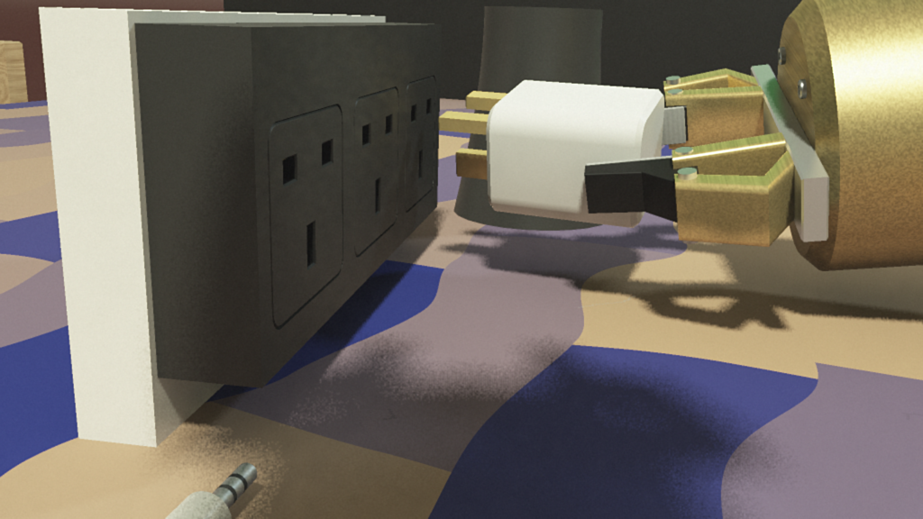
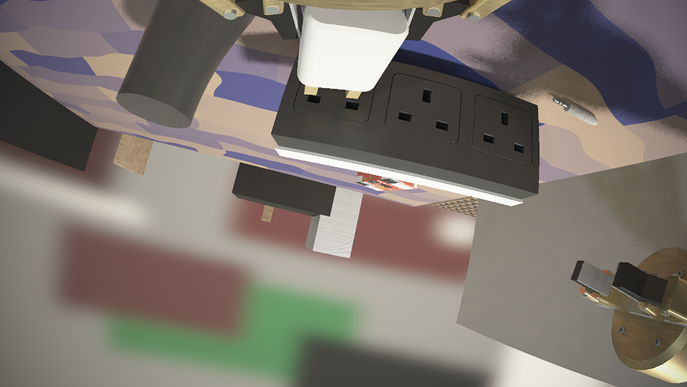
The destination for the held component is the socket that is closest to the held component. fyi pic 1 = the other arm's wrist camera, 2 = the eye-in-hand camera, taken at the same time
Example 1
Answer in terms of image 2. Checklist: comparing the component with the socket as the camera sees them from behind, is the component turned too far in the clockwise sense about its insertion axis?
No

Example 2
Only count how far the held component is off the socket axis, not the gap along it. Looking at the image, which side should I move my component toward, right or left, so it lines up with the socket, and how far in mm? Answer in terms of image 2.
Right, 2.4 mm

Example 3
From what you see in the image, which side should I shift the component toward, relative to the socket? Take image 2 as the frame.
The right

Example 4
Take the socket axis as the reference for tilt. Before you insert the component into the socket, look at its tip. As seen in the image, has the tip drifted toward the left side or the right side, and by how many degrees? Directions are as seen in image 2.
The left side, 11.7 degrees

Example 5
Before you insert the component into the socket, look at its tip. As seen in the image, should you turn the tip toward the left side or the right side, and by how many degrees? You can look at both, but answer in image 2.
The right side, 11.7 degrees

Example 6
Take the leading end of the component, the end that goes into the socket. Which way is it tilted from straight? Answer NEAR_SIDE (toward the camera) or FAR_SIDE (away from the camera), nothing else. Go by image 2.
FAR_SIDE

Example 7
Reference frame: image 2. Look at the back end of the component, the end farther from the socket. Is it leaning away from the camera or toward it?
Toward it

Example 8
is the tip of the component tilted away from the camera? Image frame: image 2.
yes
